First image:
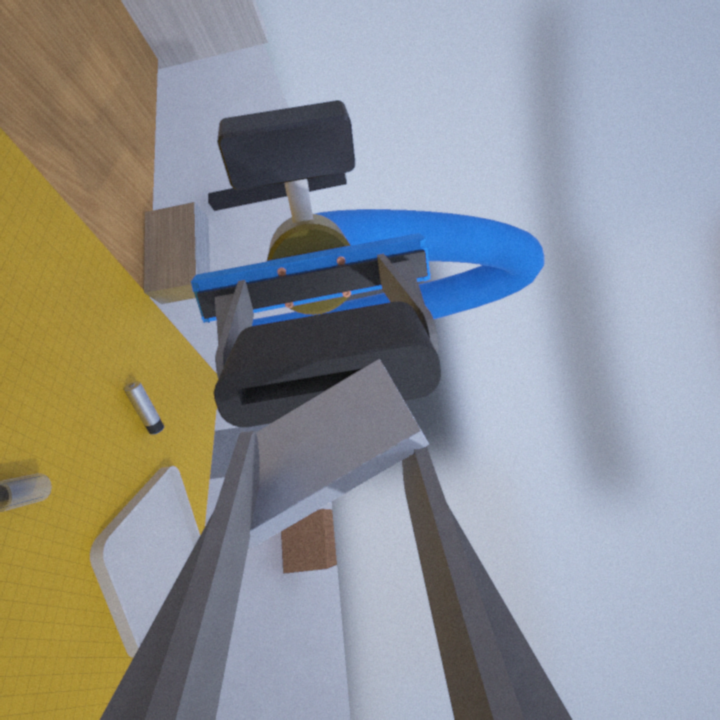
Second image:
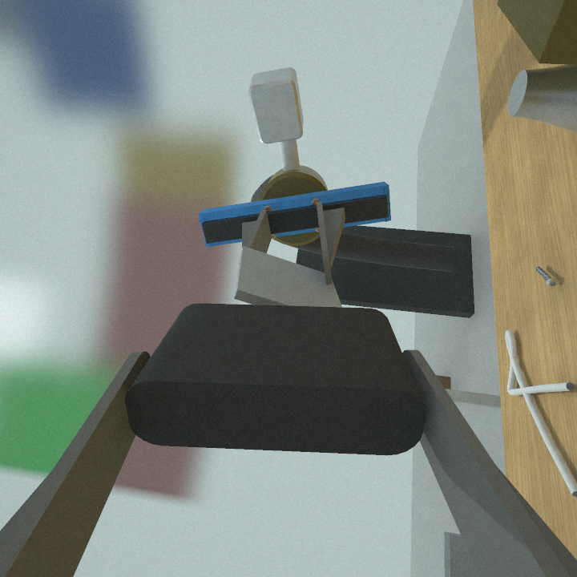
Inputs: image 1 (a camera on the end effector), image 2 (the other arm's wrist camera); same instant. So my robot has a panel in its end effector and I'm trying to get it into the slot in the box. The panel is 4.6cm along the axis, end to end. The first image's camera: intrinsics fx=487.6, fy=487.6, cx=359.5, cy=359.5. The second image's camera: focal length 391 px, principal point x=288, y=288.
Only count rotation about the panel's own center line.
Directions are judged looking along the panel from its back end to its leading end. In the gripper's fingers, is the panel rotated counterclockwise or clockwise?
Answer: Counterclockwise
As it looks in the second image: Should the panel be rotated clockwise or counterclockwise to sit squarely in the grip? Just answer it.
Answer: Counterclockwise
